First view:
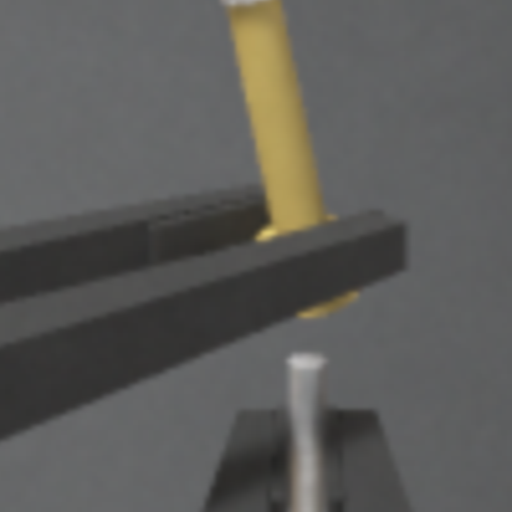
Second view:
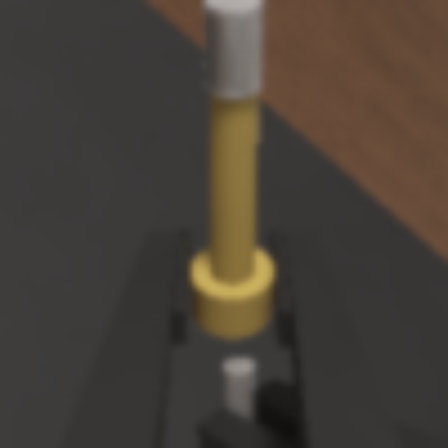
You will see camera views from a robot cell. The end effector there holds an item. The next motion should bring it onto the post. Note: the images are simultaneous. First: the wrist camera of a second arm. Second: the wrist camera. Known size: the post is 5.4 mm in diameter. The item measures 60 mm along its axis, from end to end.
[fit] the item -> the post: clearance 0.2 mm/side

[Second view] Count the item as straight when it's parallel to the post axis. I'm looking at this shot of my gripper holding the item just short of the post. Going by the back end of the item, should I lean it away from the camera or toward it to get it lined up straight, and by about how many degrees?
Away from the camera, 14°

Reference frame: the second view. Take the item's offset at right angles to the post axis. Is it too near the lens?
No

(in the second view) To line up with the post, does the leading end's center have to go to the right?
yes

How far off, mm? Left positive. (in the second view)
1 mm
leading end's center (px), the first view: (314, 293)
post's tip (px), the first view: (307, 361)
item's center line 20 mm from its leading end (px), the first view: (289, 172)
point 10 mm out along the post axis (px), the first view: (307, 298)
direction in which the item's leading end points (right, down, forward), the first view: [0.18, 0.82, 0.54]
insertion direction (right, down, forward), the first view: [0.00, 0.92, 0.40]
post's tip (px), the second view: (239, 365)
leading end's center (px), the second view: (232, 310)
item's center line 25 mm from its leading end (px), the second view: (232, 198)
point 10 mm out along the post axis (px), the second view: (239, 317)
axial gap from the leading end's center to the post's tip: 10 mm
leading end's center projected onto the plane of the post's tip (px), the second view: (231, 357)
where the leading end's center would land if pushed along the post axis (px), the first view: (314, 354)
